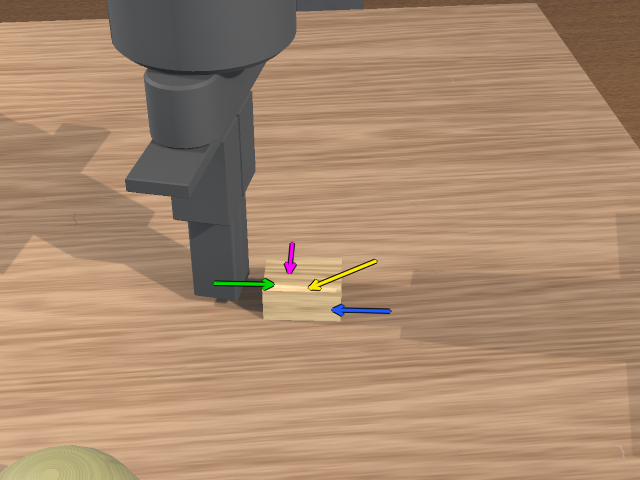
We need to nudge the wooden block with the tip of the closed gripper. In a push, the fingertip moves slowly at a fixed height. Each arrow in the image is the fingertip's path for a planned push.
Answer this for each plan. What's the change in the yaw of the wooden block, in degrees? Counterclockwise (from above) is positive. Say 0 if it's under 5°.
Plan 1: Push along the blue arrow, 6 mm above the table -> -14
